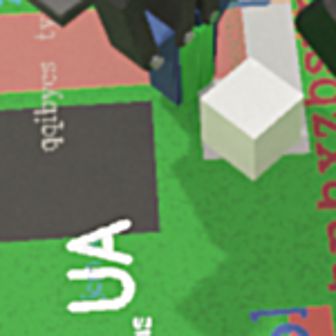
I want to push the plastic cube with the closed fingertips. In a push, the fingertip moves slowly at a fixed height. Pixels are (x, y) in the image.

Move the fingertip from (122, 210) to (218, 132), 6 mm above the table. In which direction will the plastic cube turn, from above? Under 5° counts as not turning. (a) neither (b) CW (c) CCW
b
